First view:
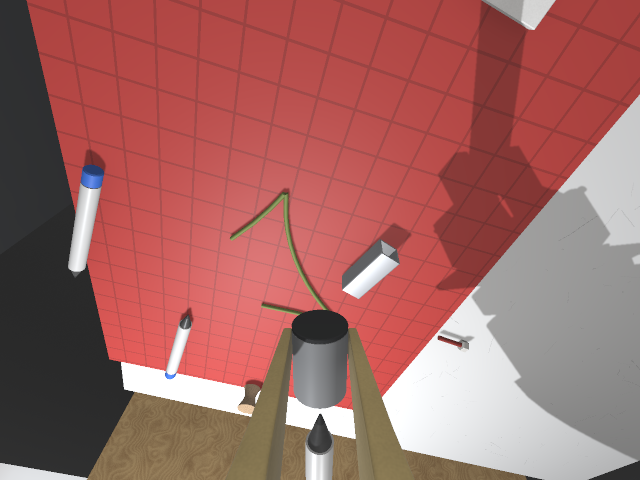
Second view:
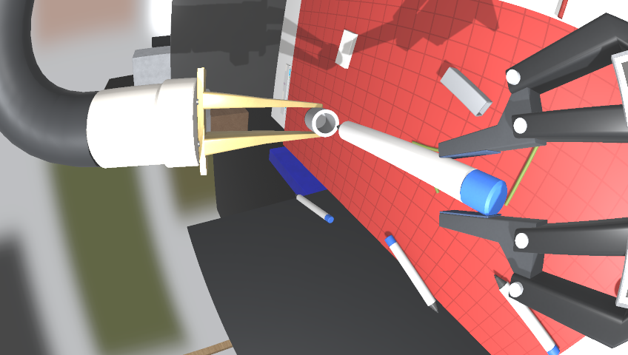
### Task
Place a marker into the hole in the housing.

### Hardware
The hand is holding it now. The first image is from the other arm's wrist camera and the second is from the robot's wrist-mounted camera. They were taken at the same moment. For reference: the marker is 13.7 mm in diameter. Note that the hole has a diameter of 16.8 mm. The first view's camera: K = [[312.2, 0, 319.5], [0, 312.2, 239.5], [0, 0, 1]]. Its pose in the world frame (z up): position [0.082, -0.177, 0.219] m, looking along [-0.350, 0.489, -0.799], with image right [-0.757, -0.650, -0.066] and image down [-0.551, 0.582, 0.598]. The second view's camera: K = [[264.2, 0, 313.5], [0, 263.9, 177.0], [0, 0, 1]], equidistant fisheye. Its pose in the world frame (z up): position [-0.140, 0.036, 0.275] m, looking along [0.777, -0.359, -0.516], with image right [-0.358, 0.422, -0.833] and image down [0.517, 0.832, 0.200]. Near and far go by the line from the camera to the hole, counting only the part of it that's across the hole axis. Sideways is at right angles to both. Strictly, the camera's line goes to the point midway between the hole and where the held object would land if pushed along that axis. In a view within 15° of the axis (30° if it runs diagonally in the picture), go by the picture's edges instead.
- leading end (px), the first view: (320, 414)
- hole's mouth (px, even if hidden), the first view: (320, 387)
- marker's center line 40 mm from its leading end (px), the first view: (319, 470)
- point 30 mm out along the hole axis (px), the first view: (320, 441)
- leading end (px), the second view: (337, 126)
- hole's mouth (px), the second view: (325, 123)
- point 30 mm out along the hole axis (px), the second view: (337, 128)
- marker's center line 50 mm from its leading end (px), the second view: (371, 140)
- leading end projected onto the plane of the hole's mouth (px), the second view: (330, 123)
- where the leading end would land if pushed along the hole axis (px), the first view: (320, 381)

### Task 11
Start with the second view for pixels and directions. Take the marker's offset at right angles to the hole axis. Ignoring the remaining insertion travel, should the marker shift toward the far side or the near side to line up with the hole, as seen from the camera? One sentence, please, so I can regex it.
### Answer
It should shift toward the near side.

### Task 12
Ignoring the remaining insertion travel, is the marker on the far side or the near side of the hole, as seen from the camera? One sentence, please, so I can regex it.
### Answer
It is on the far side.

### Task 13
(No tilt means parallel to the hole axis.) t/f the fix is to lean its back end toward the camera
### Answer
true

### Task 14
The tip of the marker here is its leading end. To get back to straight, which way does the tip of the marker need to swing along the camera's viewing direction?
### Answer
Away from the camera

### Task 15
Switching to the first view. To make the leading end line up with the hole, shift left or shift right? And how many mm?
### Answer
0 mm
